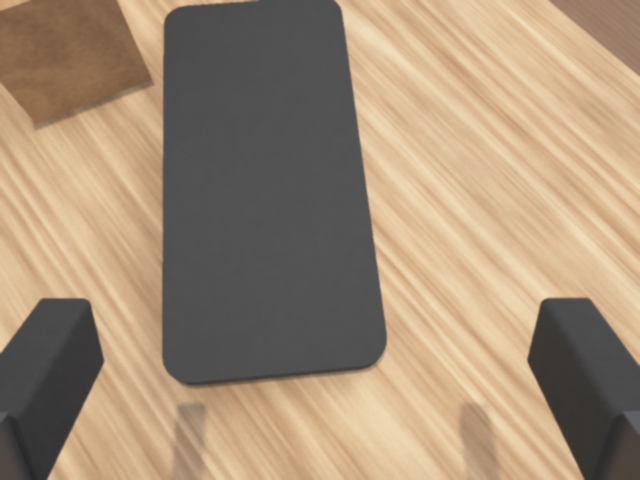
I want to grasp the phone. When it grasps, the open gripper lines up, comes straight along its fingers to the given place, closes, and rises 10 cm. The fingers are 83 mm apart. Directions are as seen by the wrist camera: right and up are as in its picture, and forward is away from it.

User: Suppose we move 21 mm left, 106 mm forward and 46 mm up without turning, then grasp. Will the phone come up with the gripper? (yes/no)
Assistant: yes

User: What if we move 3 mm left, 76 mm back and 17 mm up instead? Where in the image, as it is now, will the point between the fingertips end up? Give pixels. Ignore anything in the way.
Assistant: (252, 252)
